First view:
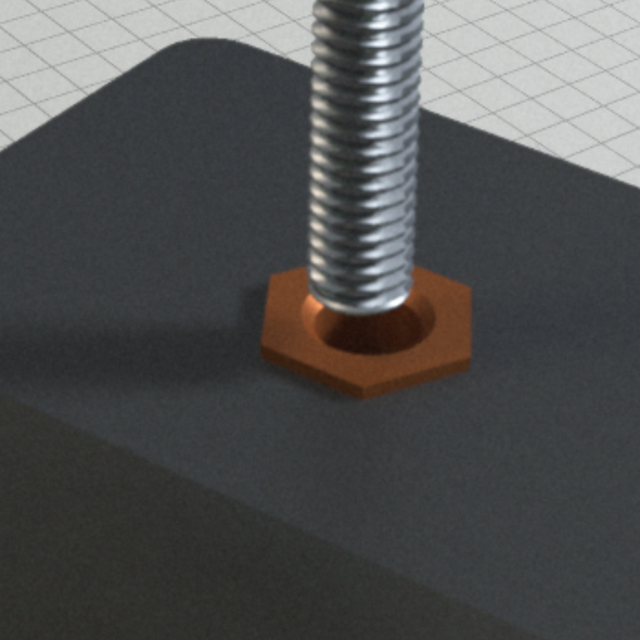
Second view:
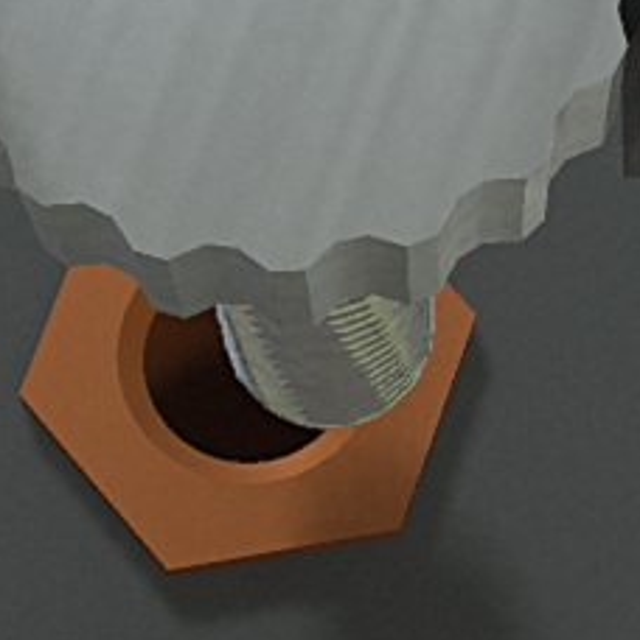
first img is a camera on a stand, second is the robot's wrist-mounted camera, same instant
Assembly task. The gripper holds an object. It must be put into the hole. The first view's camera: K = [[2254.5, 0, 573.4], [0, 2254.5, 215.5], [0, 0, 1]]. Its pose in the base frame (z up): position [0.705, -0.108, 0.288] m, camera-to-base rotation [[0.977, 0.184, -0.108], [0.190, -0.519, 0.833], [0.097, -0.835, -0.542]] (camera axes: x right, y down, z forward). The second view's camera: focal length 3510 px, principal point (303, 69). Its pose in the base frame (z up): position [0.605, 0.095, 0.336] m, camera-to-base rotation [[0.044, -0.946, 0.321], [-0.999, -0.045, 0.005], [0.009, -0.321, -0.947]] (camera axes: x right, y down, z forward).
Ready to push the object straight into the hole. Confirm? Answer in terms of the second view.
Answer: No. Swing the object's tail end 2.7 degrees right, pivoting on its lower end. Move the object 4.7 mm left. Then push it straight in.
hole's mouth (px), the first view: (368, 315)
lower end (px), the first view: (359, 289)
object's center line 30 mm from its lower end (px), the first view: (366, 49)
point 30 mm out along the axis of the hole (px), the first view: (381, 91)
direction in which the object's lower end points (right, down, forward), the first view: [-0.07, 0.86, 0.50]
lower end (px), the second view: (330, 331)
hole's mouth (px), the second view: (248, 354)
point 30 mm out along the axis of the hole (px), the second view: (245, 211)
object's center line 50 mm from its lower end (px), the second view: (295, 79)
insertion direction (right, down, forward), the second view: [-0.01, 0.32, 0.95]
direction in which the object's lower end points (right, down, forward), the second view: [0.04, 0.29, 0.96]
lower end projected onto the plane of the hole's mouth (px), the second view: (328, 359)
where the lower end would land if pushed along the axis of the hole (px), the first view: (356, 338)

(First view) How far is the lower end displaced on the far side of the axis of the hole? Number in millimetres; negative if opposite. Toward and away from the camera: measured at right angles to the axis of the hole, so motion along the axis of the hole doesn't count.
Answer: -4.5

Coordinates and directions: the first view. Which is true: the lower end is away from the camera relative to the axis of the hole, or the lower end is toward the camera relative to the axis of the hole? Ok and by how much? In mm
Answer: toward, 4.5 mm
